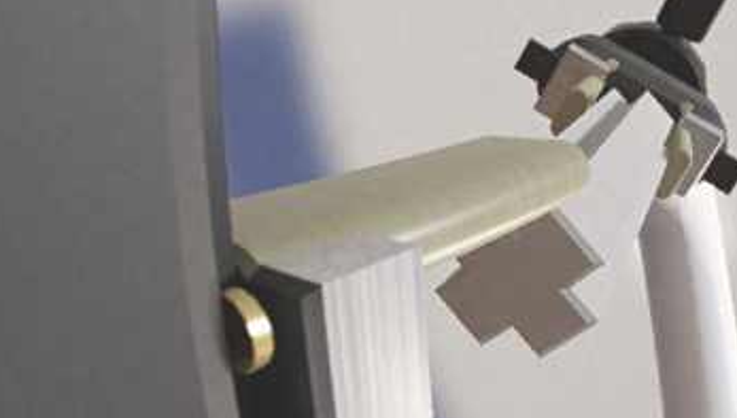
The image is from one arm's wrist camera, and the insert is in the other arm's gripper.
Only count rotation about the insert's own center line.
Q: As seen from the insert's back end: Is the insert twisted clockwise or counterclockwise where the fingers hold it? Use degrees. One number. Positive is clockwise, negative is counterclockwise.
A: -19
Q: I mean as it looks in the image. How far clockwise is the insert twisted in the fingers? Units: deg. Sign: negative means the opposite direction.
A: 19
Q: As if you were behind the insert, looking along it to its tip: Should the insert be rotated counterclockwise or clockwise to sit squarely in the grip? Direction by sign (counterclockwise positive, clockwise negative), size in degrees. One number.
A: -19
